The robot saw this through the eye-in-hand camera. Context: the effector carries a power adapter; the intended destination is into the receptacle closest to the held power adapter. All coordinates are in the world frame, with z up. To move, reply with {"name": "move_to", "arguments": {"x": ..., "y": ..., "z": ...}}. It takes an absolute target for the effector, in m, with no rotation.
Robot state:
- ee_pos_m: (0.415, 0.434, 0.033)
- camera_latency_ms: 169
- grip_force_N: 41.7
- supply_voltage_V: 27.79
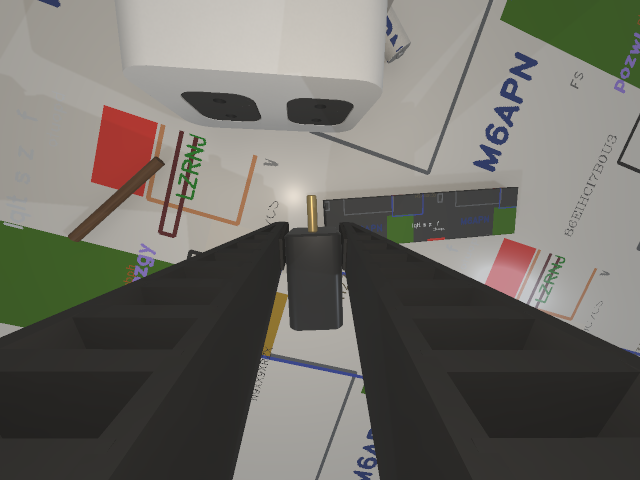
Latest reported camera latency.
169 ms
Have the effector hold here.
{"name": "move_to", "arguments": {"x": 0.415, "y": 0.434, "z": 0.033}}
